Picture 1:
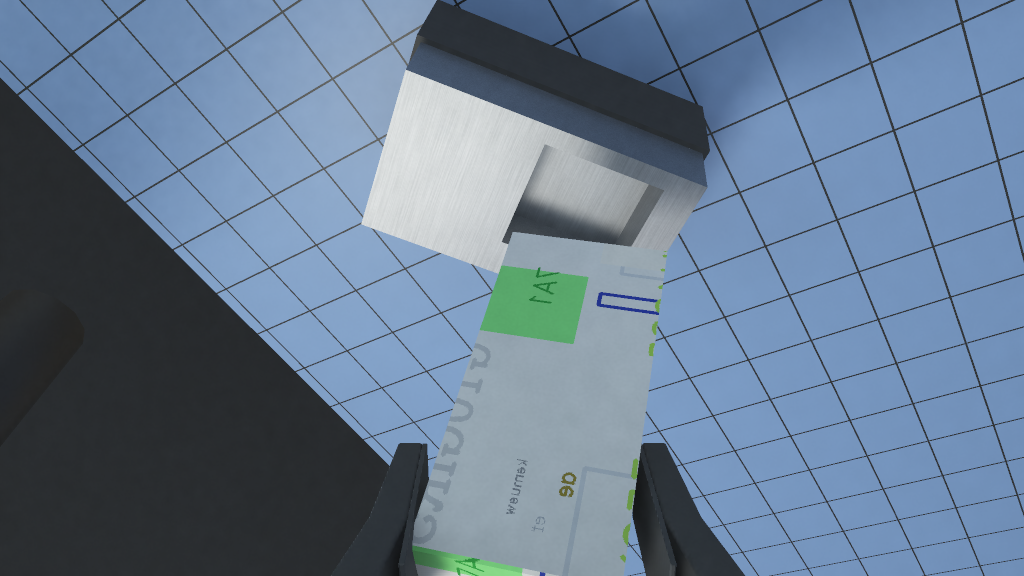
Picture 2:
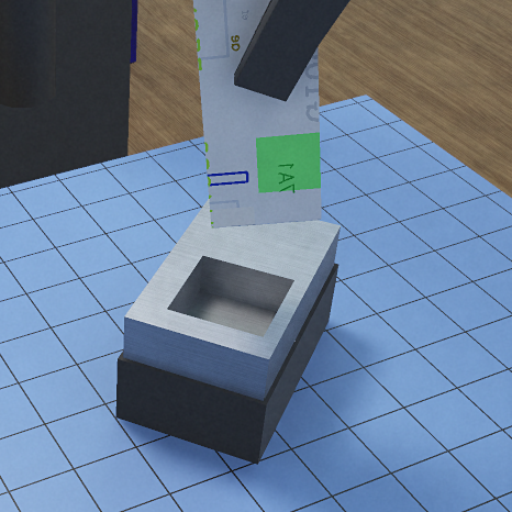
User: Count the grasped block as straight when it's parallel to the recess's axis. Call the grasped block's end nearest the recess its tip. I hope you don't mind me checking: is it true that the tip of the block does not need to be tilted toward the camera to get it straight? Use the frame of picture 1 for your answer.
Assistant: Yes
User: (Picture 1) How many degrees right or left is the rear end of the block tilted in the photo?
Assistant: 6° left.
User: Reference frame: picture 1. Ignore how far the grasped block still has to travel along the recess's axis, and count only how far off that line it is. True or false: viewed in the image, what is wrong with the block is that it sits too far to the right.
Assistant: True
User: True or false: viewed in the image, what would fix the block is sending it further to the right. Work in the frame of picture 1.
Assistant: False
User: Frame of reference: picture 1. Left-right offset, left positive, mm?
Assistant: -4 mm
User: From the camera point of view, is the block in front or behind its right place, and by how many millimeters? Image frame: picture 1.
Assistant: In front, 8 mm
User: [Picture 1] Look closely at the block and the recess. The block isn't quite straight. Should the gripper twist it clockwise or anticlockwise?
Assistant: clockwise
